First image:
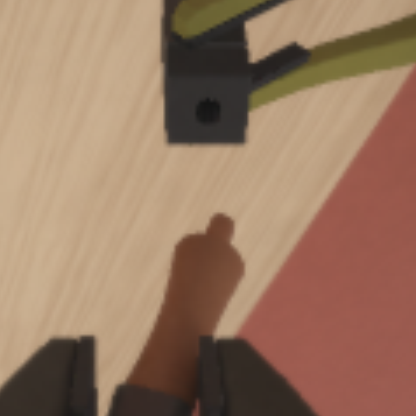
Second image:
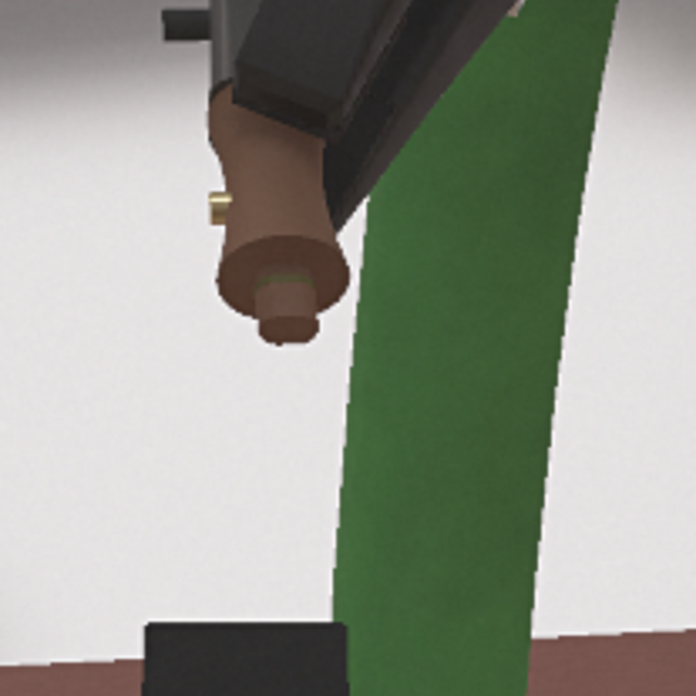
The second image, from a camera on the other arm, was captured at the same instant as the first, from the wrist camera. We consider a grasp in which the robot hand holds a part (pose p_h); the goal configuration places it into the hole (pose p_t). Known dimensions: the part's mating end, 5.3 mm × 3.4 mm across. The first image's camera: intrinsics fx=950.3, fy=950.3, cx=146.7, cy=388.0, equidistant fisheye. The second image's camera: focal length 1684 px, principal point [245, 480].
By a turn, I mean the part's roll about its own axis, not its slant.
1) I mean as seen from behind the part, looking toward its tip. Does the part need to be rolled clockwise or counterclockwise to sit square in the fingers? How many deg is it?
Clockwise, 2°
